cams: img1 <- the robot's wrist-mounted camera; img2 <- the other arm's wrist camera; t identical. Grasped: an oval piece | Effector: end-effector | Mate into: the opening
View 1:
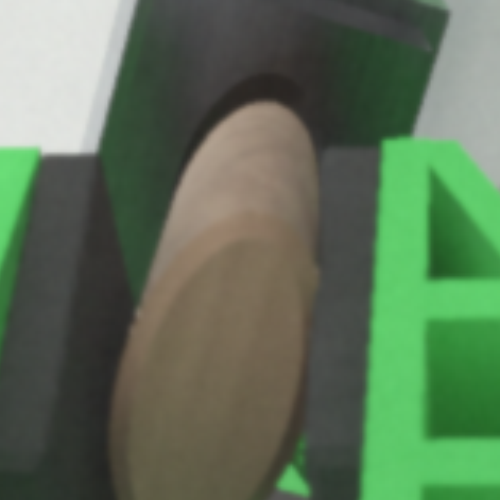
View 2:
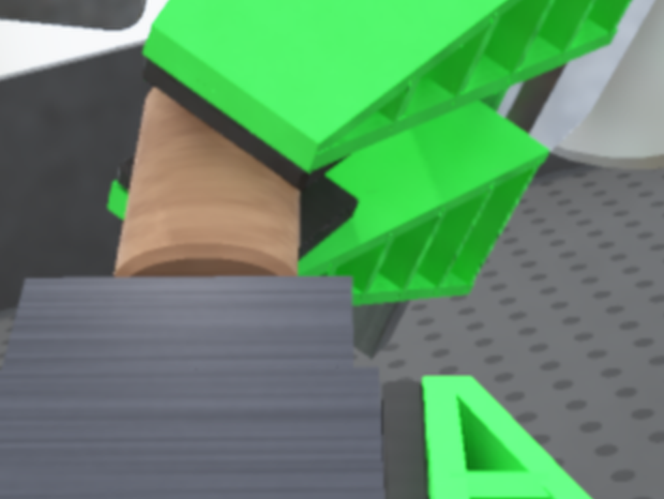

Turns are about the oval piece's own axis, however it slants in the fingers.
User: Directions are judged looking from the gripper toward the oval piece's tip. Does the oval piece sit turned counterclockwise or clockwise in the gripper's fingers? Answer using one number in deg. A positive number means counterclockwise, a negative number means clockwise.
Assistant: -19
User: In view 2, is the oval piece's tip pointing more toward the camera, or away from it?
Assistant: Toward
